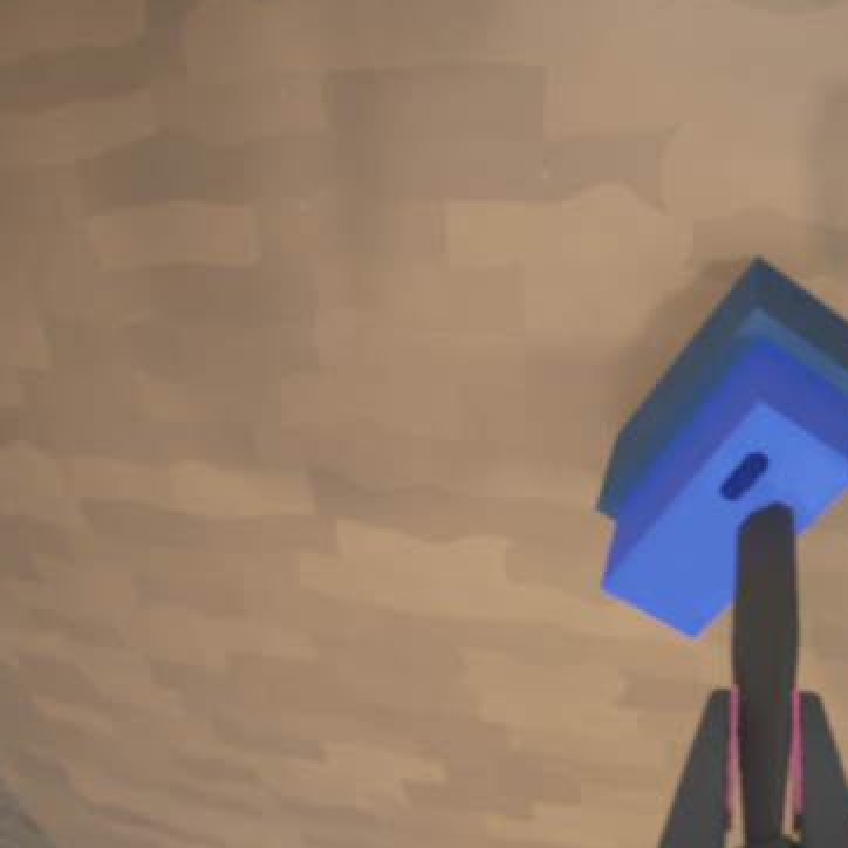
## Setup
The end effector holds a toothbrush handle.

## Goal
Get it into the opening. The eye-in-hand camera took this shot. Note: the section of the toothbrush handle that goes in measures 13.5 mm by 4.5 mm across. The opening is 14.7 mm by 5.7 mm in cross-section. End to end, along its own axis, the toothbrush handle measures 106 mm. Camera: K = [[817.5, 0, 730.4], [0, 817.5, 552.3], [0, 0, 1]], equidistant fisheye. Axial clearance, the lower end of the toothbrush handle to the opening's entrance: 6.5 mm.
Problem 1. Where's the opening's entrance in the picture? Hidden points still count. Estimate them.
(744, 476)
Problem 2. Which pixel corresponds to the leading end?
(765, 511)
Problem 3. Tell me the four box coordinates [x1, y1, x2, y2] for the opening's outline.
[719, 452, 769, 500]
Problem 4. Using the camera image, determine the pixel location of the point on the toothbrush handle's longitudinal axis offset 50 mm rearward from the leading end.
(764, 688)
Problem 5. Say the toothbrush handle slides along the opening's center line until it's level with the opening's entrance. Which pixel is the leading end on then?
(765, 494)
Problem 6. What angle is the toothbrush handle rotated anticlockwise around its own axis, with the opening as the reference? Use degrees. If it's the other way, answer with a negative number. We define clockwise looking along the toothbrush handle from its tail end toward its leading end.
-23
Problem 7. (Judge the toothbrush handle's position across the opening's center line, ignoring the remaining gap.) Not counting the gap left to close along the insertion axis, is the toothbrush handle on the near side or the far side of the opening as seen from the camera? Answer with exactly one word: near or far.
far
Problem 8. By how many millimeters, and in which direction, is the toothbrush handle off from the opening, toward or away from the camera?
4.5 mm away from the camera
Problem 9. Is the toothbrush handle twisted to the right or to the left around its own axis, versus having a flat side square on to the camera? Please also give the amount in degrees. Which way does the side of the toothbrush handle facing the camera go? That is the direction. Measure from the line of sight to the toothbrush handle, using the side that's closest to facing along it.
left, 29°
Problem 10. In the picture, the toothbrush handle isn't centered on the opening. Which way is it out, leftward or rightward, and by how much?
Rightward, 4.8 mm
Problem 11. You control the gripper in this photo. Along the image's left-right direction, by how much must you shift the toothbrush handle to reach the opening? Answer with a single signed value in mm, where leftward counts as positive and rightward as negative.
+4.8 mm
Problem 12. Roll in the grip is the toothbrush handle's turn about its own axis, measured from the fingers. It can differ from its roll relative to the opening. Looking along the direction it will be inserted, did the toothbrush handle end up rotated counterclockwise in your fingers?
Yes
